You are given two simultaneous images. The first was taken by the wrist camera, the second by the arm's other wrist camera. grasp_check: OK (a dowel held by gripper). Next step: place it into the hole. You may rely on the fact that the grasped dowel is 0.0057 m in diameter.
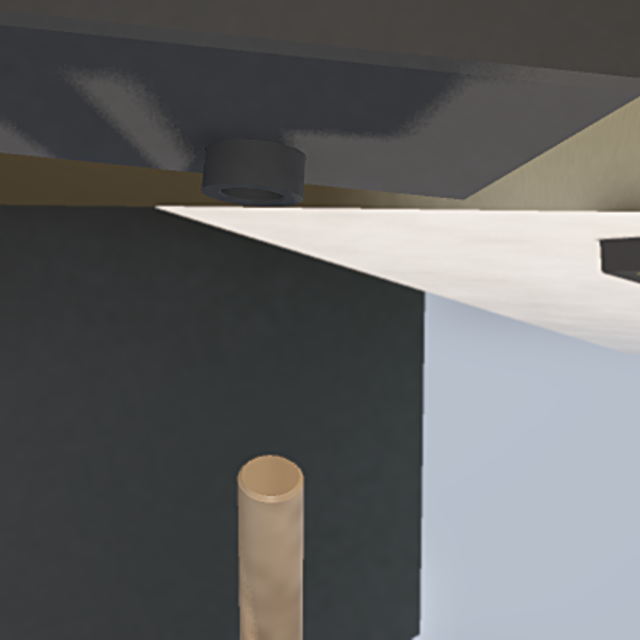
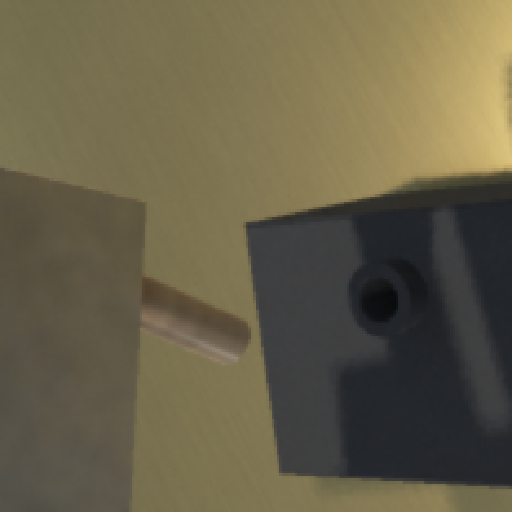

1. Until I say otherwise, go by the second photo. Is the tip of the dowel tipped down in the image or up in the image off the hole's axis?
down
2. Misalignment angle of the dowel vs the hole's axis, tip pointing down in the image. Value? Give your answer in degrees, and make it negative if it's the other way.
31
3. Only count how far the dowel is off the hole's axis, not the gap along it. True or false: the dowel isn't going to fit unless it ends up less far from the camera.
True
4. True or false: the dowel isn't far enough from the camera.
False
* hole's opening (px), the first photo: (251, 195)
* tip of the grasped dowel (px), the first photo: (270, 474)
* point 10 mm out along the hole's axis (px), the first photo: (242, 300)
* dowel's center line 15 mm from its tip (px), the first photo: (271, 617)
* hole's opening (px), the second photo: (378, 299)
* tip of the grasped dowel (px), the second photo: (235, 342)
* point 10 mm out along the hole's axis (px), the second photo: (333, 314)
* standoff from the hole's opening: 24.5 mm
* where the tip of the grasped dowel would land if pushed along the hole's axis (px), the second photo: (355, 303)
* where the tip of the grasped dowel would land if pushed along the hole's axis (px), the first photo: (291, 199)
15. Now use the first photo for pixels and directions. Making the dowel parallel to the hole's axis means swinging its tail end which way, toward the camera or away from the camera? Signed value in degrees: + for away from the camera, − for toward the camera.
-31
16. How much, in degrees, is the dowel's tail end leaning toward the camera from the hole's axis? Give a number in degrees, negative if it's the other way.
-31
